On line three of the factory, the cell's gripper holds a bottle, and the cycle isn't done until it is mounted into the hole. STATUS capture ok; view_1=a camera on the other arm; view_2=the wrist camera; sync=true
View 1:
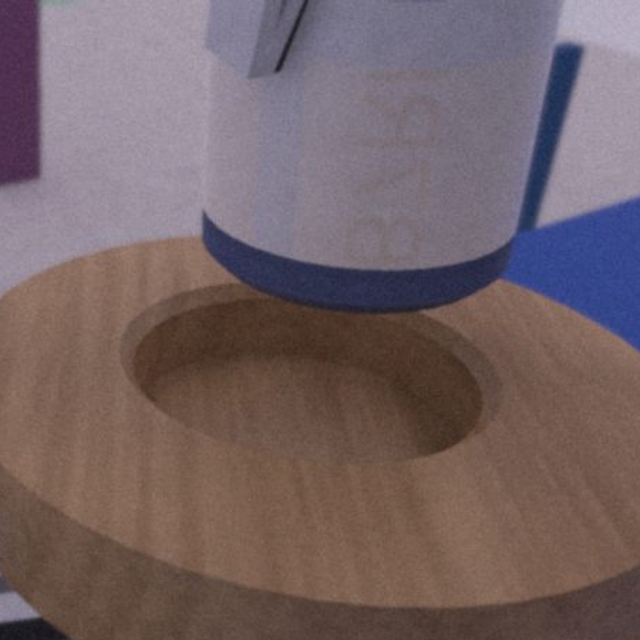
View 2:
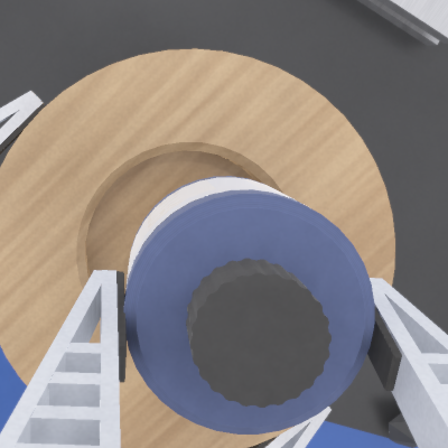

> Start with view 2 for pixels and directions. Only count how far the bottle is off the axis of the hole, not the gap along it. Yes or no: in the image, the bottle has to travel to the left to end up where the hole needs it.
Yes

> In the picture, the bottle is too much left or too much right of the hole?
Too much right

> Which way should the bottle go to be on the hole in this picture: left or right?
left

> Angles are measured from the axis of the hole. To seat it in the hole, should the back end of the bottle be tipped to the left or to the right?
right

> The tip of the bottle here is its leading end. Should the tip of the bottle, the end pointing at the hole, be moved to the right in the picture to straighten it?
No

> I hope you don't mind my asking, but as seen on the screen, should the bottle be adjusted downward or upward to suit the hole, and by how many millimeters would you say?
Upward, 0.6 mm
